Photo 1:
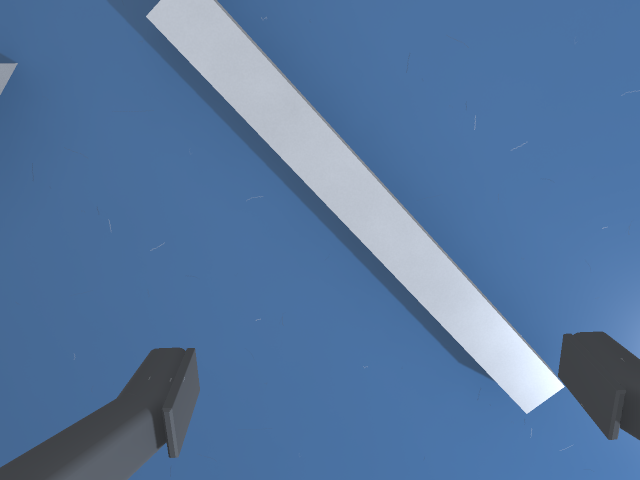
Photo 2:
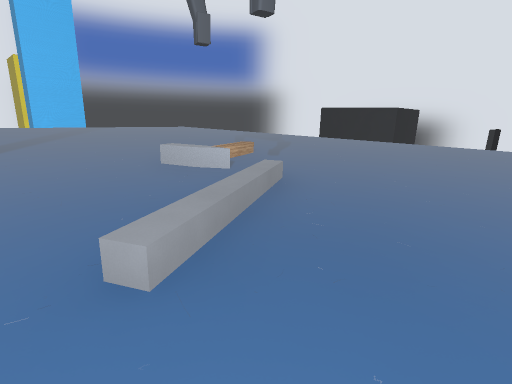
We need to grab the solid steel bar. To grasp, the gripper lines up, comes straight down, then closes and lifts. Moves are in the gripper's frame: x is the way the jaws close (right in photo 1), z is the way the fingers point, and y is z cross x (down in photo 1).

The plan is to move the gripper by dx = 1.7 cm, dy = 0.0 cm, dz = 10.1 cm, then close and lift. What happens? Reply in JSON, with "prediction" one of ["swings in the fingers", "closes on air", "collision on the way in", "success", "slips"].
{"prediction": "closes on air"}
